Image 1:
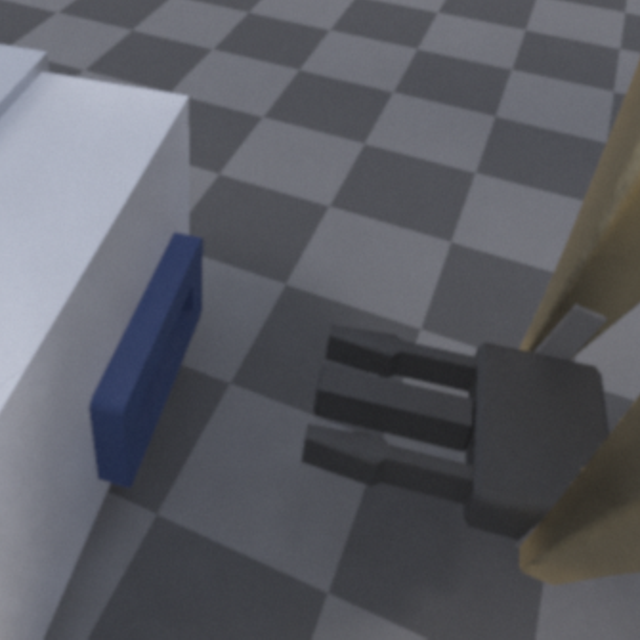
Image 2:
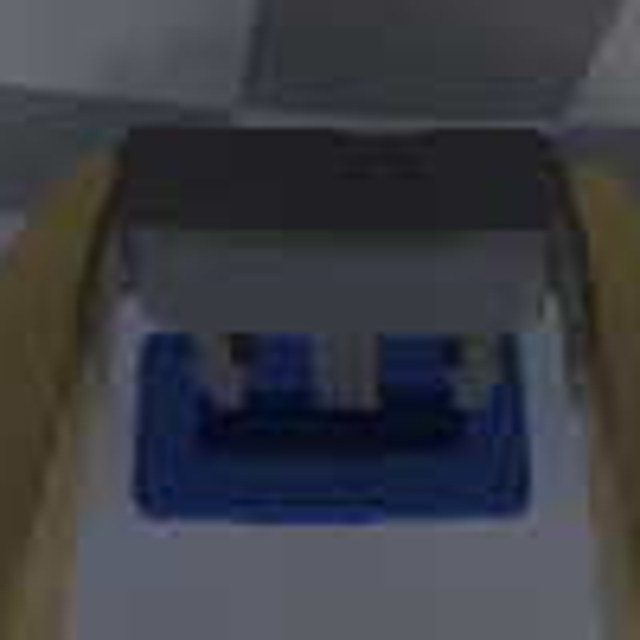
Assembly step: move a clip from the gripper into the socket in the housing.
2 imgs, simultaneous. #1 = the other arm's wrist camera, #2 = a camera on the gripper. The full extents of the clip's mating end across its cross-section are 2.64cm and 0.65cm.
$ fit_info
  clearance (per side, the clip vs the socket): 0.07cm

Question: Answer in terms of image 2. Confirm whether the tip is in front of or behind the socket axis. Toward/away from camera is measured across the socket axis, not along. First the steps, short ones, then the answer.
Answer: Image 2: tip at (348, 377), socket at (330, 422)
Image 1: tip at (317, 389), socket at (168, 354)
Let g be the gap along the axis, d the offset away from image 2's camera, and s the offset to the right in image 2
s ≈ 2.1 mm
In image 2 it looks 4.2 mm out along the axis: 0.29 g + 0.96 d - 0.02 s = 4.2
In image 1 it looks 24.4 mm out along the axis: 0.98 g + 0.18 d - 0.13 s = 24.4
Solving: g = 25.8 mm, d = -3.4 mm
Final answer: in front
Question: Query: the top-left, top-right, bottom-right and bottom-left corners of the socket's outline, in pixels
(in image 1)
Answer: (192, 282), (192, 313), (141, 435), (139, 404)
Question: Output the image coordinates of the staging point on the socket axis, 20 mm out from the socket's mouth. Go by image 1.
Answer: (282, 382)
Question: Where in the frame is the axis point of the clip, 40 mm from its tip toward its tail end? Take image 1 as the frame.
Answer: (581, 452)
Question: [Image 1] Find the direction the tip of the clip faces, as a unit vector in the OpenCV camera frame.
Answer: [-0.96, -0.18, 0.22]
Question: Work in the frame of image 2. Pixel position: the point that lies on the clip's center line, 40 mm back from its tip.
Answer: (337, 201)
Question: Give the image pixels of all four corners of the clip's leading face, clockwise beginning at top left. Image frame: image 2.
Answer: (217, 341), (481, 344), (483, 408), (213, 405)
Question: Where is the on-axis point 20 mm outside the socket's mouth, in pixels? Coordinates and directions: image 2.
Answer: (324, 365)
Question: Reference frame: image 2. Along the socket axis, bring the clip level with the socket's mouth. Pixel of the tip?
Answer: (353, 449)
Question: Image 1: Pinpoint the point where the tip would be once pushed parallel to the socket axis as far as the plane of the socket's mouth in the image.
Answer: (163, 352)
